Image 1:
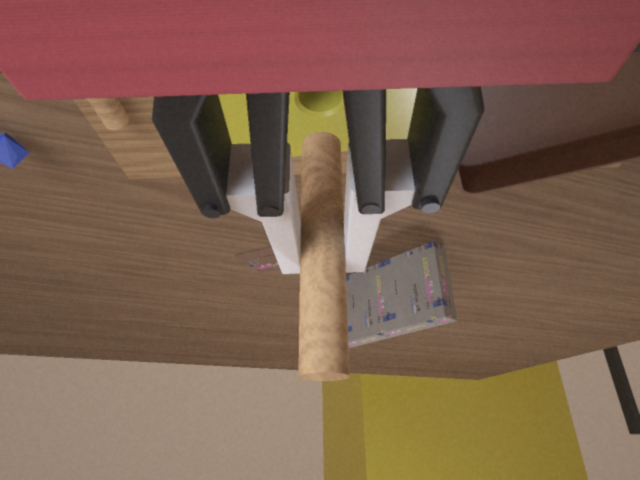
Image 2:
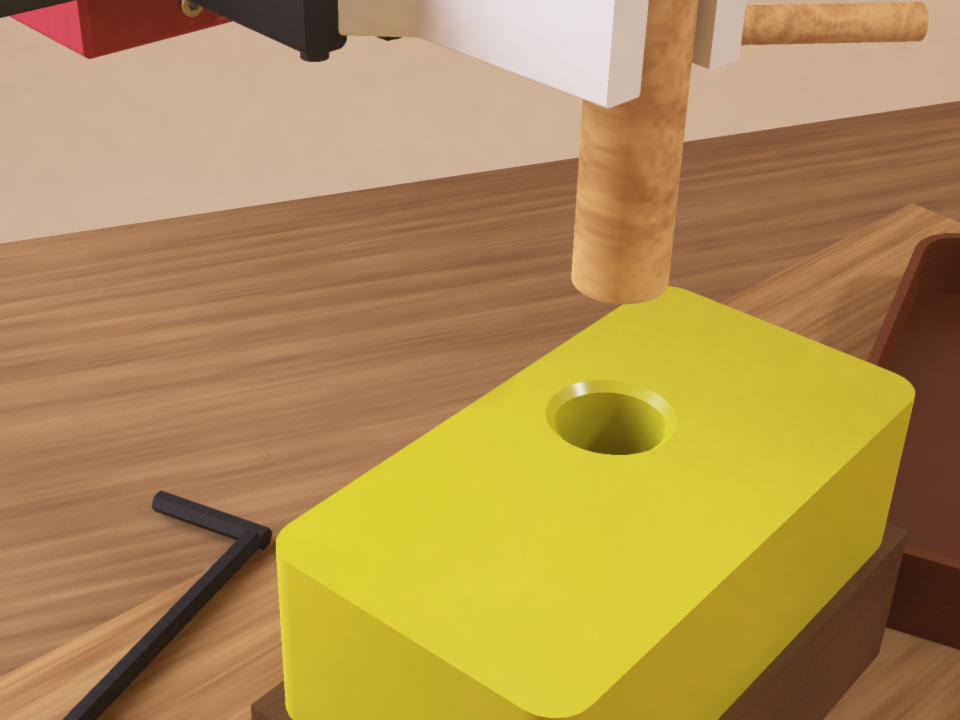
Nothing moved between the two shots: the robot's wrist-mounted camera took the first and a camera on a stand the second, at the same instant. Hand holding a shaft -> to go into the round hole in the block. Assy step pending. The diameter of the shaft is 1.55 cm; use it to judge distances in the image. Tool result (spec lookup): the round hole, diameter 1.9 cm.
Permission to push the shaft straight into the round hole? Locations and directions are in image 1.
Yes. It's lined up and straight, so push it straight in.
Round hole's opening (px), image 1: (320, 98)
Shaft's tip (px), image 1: (321, 145)
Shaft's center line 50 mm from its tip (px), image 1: (322, 259)
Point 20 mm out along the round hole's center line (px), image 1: (321, 134)
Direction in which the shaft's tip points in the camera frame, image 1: [0.00, -0.89, 0.45]
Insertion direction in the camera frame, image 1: [-0.01, -0.89, 0.45]
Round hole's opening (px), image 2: (611, 416)
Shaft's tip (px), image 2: (619, 279)
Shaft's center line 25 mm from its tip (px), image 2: (632, 134)
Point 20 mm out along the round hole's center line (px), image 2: (620, 314)
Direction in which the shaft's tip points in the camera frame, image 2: [-0.02, 0.84, 0.55]
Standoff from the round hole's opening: 26.0 mm
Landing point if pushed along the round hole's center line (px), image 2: (607, 413)
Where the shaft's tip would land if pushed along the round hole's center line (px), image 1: (320, 96)

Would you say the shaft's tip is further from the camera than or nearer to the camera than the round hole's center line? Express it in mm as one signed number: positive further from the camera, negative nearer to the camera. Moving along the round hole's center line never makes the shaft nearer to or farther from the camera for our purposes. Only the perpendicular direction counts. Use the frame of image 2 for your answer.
0.6

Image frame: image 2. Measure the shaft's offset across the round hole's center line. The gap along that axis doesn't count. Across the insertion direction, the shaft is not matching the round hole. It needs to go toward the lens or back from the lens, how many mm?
Toward the lens, 0.6 mm.

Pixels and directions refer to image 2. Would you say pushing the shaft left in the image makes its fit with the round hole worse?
Yes

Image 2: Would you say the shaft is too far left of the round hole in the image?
Yes
